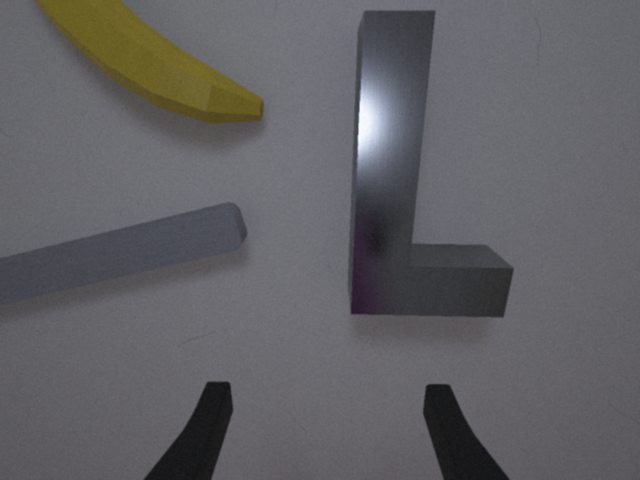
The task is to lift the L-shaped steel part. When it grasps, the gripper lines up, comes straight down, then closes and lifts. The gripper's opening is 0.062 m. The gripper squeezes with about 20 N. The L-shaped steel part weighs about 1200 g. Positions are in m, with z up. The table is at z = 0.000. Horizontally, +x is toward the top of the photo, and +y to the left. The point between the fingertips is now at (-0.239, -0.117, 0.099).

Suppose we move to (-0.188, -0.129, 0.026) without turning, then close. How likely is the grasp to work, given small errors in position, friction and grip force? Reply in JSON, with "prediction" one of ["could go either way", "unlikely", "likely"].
{"prediction": "could go either way"}

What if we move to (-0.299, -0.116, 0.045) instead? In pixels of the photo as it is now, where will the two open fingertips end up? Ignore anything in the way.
(266, 410) and (385, 412)

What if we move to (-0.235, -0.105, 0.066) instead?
(223, 327) and (375, 329)

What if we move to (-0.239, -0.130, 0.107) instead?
(268, 415) and (473, 418)

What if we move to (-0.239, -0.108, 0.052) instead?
(238, 317) and (377, 318)

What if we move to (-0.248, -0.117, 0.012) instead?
(272, 293) and (383, 293)

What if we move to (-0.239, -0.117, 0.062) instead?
(254, 330) and (401, 332)

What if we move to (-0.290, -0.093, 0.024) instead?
(231, 369) and (339, 370)

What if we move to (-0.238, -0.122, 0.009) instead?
(282, 275) and (393, 275)
